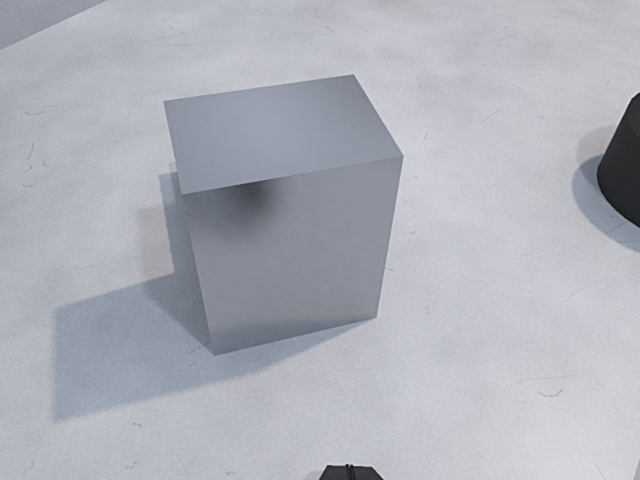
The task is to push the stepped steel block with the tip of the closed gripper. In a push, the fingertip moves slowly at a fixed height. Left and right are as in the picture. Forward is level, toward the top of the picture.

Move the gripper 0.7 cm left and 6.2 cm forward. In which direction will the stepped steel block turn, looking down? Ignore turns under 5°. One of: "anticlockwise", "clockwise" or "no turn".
anticlockwise

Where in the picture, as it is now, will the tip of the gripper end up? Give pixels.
(320, 283)

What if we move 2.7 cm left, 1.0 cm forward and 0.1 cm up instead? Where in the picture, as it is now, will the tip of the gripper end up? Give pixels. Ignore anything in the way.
(246, 436)
